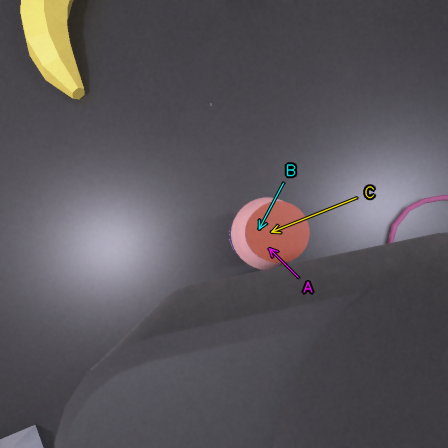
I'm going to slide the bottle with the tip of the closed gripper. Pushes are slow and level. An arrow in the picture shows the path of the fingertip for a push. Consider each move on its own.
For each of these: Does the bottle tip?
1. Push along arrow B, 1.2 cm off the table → No
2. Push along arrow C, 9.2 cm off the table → Yes
